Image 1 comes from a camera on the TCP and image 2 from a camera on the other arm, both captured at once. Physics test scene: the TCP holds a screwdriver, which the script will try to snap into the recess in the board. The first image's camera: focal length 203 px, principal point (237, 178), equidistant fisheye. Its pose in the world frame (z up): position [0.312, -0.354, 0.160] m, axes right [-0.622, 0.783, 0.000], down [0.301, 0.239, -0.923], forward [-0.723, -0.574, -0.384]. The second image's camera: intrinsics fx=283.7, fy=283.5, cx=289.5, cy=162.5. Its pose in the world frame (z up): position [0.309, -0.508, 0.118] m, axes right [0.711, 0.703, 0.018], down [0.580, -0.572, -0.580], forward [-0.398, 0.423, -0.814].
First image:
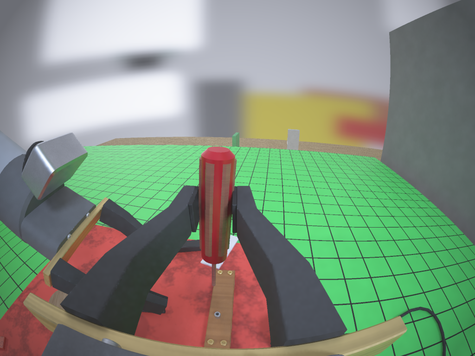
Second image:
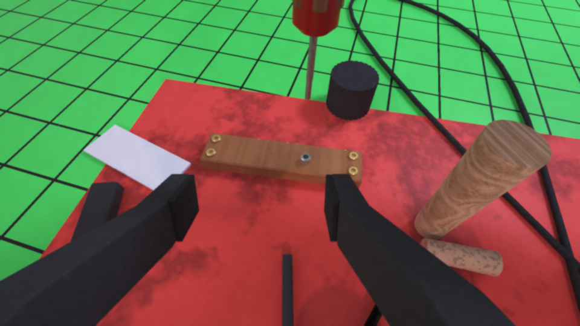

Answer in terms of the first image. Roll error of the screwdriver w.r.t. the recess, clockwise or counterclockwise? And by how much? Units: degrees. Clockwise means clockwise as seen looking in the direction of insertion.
Unclear from this view: probably between 20 degrees clockwise and 34 degrees counterclockwise. A closer look or another angle would help.
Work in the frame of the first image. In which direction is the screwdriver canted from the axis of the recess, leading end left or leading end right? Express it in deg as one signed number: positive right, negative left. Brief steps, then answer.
Leading end at (213, 284)
50 mm back along its center line: (214, 237)
If it were straight, that would be at (207, 236)
The difference has a component of 6.6 px right
At about 1.6 px/mm, that's 6.6 / 1.6 = 4.1 mm
Its upper end leans asin(4.1 / 50) = 5° that way, so its leading end points left
Answer: -5
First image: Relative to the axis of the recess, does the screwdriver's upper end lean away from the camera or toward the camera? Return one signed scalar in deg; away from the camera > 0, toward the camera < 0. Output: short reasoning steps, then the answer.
If it were straight, the screwdriver would be seen about 38° from end-on
It's seen about 37° from end-on
Its upper end leans 38 - 37 = 1° toward the camera, so its leading end points away from the camera
Answer: -1
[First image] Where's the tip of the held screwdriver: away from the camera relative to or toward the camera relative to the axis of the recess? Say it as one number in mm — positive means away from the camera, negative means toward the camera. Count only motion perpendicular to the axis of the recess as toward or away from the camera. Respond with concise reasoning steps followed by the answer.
The first image: leading end at (213, 284), recess at (217, 313)
The second image: leading end at (307, 98), recess at (305, 156)
Let g be the gap along the axis, d the offset away from the first image's camera, and s the offset to the right in the first image
s ≈ 0.4 mm
In the first image it looks 23.5 mm out along the axis: 0.49 g + 0.87 d = 23.5
In the second image it looks 26.8 mm out along the axis: 0.6 g - 0.15 d + 0.78 s = 26.8
Solving: g = 44.6 mm, d = 1.9 mm
Answer: +1.9
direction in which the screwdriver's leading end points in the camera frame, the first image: [-0.08, 0.92, 0.39]
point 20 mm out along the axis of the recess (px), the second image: (308, 133)
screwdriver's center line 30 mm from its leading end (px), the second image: (314, 33)
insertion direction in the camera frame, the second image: [-0.02, 0.58, 0.81]
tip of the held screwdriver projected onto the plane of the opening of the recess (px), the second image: (302, 156)
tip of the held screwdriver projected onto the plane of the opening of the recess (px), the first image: (217, 312)
